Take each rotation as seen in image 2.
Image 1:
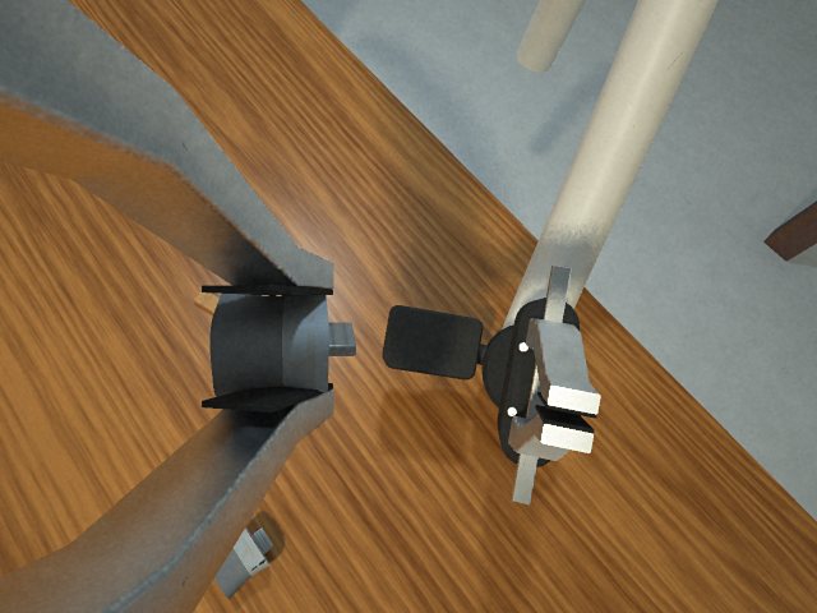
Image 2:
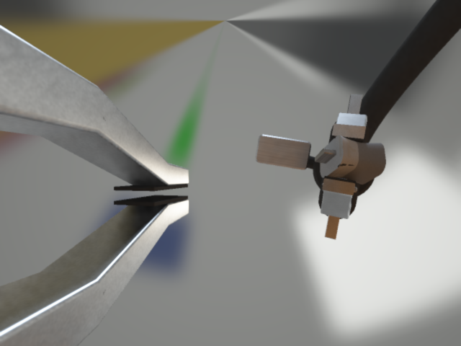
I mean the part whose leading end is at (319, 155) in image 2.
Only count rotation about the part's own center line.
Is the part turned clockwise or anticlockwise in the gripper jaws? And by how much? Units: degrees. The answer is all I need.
Anticlockwise, 25°
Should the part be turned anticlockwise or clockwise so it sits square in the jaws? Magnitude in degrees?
Clockwise, 25°
